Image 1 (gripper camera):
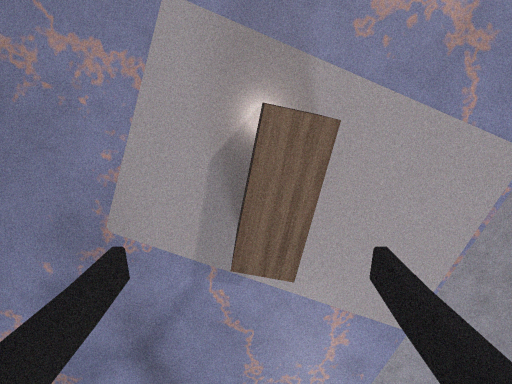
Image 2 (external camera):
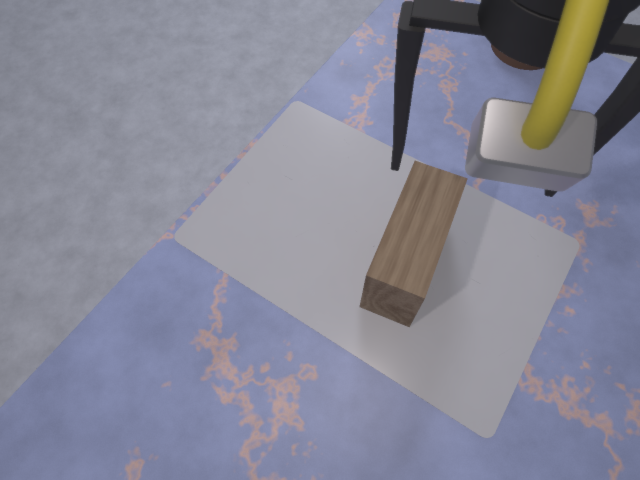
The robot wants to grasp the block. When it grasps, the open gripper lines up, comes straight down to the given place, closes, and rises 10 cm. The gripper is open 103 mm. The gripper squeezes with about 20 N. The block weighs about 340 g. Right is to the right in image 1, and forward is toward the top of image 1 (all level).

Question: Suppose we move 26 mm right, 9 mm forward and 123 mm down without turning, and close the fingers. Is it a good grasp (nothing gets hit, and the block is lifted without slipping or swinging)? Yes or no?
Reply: Yes
